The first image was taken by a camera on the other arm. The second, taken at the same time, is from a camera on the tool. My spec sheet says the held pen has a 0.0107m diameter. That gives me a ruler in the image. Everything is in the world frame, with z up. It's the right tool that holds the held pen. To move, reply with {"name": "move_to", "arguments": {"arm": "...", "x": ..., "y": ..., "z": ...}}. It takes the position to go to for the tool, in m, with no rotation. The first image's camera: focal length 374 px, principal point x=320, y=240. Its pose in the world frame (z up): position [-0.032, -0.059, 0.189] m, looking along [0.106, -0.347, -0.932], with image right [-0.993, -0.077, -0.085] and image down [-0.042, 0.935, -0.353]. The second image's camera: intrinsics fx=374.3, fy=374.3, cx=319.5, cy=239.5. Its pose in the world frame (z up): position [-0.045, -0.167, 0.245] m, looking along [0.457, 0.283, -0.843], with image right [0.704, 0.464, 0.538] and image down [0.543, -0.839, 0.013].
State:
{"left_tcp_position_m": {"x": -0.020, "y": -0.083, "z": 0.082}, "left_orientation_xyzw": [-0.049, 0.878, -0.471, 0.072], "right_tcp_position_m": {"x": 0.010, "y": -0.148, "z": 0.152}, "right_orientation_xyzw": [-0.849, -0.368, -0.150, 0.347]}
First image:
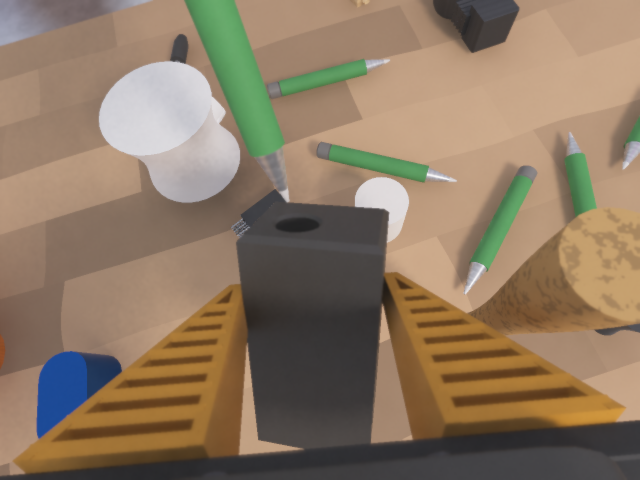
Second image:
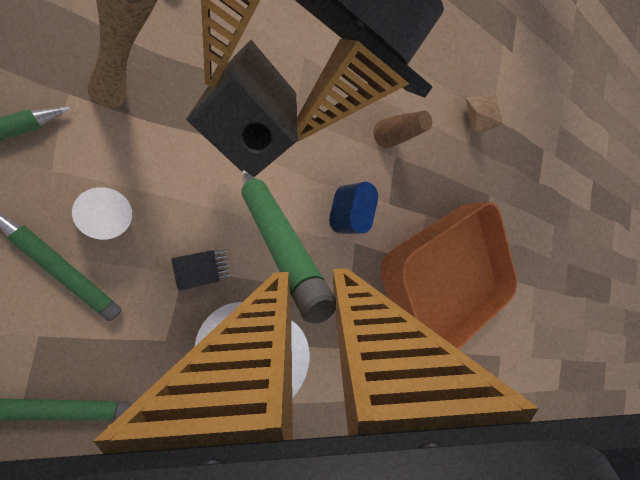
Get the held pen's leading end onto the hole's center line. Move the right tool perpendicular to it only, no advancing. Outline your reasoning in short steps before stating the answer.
Now at {"x": 0.010, "y": -0.148, "z": 0.152}
Move by {"x": -0.006, "y": 0.011, "z": 0.011}
x: 0.010 - 0.006 = 0.004
y: -0.148 + 0.011 = -0.137
z: 0.152 + 0.011 = 0.163
Answer: {"name": "move_to", "arguments": {"arm": "right", "x": 0.004, "y": -0.137, "z": 0.163}}

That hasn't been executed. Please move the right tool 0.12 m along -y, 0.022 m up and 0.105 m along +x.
{"name": "move_to", "arguments": {"arm": "right", "x": 0.115, "y": -0.268, "z": 0.174}}
